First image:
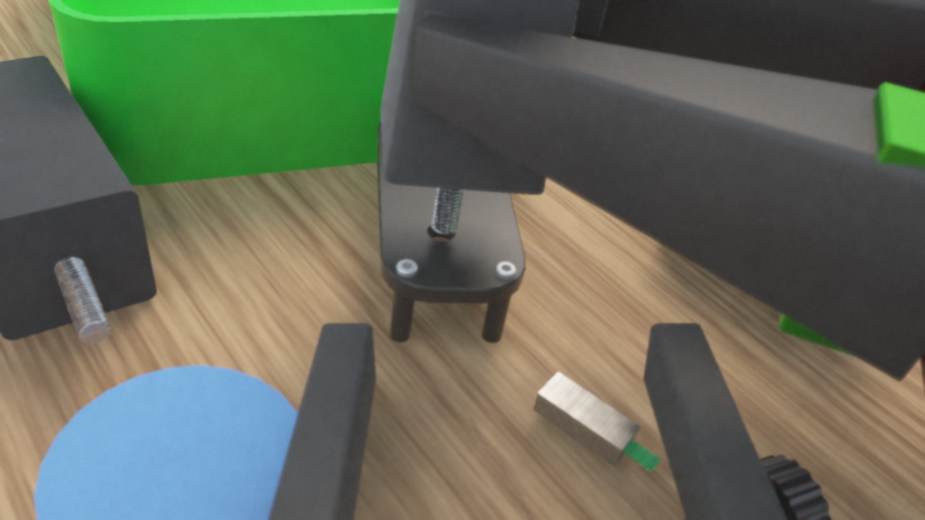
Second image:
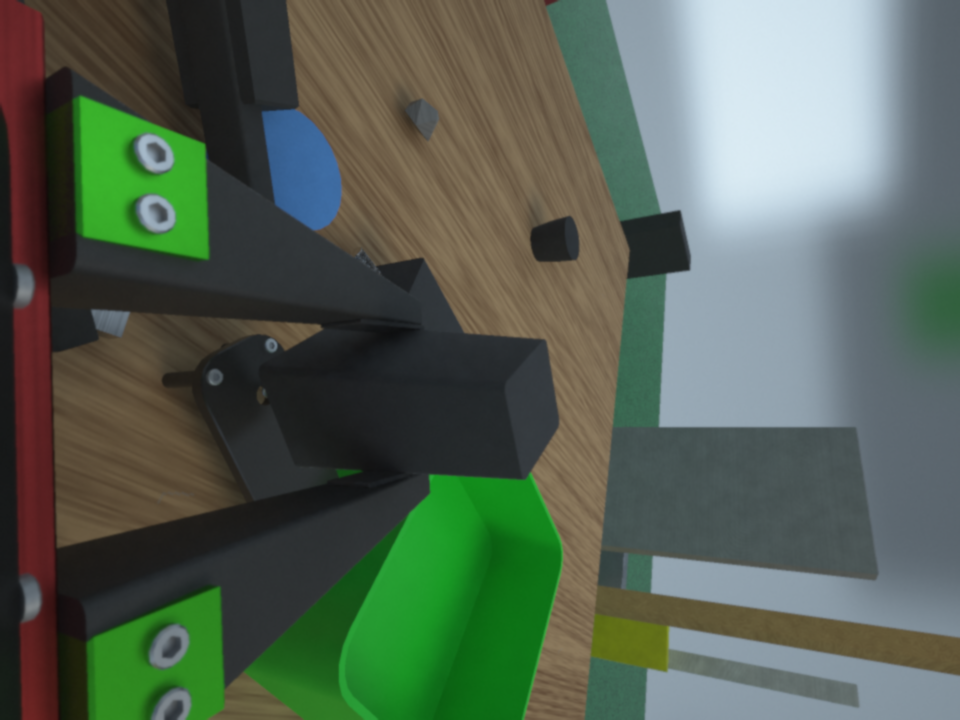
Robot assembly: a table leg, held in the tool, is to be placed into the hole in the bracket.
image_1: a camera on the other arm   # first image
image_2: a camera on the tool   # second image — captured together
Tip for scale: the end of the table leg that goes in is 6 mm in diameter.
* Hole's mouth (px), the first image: [441, 232]
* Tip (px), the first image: [444, 227]
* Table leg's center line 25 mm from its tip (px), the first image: [461, 131]
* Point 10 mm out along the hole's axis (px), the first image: [445, 198]
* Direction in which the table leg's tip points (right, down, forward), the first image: [-0.16, 0.78, 0.60]
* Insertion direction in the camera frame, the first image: [-0.13, 0.74, 0.66]
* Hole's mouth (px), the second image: [265, 395]
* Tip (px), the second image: [269, 389]
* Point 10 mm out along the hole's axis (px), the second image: [287, 394]
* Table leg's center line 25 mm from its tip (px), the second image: [328, 393]
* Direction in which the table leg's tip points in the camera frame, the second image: [-0.87, -0.02, 0.49]
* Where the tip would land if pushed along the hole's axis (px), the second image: [262, 389]
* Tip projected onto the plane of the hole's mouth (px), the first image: [442, 237]

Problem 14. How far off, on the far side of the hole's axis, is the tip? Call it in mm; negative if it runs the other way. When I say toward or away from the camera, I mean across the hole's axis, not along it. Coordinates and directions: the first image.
-2

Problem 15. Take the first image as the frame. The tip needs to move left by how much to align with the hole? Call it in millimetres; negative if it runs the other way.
1

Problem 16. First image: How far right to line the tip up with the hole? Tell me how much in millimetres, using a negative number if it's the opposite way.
-1

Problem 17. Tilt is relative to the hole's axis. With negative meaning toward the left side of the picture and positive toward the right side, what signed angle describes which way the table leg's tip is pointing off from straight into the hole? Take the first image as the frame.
-2°

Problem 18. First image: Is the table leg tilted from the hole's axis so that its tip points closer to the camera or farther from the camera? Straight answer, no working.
Closer

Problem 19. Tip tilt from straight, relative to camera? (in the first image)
4° toward the camera.
